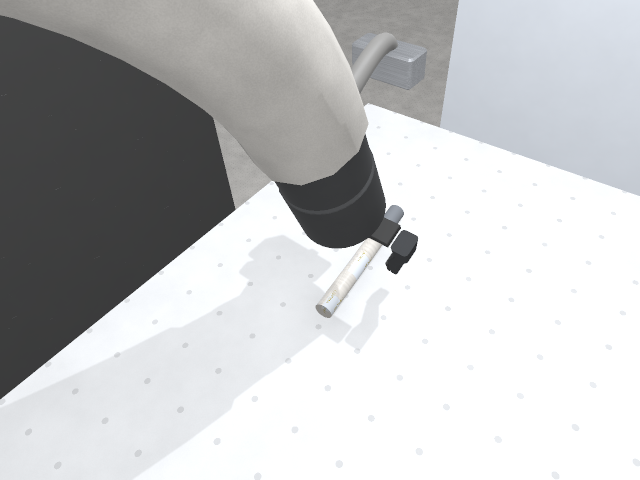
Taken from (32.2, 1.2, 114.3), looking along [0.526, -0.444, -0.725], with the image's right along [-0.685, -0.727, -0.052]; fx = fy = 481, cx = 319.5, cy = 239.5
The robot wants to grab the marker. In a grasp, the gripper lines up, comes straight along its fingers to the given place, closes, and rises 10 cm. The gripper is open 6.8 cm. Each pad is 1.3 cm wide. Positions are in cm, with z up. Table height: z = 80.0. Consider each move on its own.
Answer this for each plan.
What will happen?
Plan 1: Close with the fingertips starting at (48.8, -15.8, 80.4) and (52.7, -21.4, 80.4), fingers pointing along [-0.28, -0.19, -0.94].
A finger hits the marker on the way in.
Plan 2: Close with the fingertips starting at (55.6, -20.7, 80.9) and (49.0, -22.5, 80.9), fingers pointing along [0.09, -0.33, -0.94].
It's held firmly, and lifts cleanly.
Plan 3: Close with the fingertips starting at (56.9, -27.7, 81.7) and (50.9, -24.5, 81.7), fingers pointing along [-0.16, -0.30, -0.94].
It slips out as the fingers close.
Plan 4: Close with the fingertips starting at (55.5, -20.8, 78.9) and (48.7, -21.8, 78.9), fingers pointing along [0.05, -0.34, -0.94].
A finger hits the table on the way in.
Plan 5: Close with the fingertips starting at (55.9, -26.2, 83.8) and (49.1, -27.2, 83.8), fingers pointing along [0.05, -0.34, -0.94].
The fingers miss it, and close on air.
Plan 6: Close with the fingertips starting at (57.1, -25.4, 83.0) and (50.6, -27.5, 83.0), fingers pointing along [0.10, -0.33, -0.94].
The fingers miss it, and close on air.
